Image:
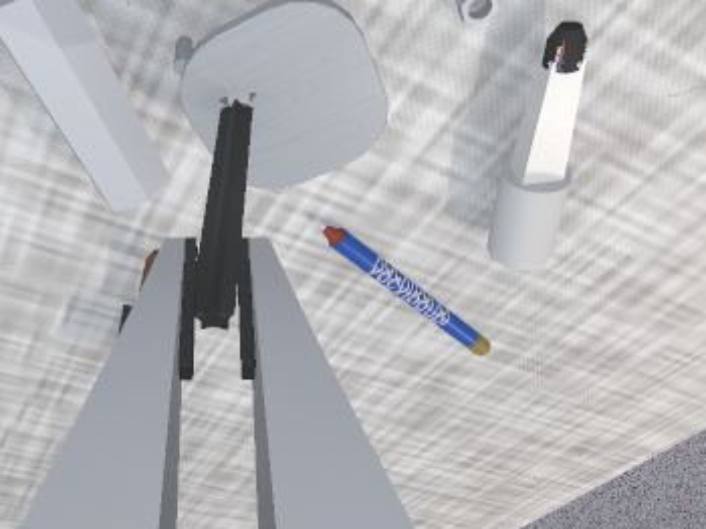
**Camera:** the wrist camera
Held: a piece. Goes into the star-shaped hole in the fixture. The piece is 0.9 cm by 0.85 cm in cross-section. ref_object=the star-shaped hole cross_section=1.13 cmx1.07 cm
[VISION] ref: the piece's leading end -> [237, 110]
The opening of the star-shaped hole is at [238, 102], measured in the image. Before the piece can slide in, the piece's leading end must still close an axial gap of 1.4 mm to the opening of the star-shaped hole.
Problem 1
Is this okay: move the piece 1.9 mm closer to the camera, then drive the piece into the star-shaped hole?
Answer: Not yet. Swing the piece's back end 5° right and 3° closer to the camera, pivoting on its tip. Turn it 5° counterclockwise, as seen from its back end. Then make that move, and guide it straight in.

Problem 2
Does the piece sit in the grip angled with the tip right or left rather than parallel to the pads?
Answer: right

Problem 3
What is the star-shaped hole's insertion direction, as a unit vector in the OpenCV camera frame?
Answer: [-0.02, -0.64, 0.77]

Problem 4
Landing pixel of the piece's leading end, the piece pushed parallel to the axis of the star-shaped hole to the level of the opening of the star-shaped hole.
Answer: [237, 108]

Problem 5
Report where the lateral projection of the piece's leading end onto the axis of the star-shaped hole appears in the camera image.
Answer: [238, 104]
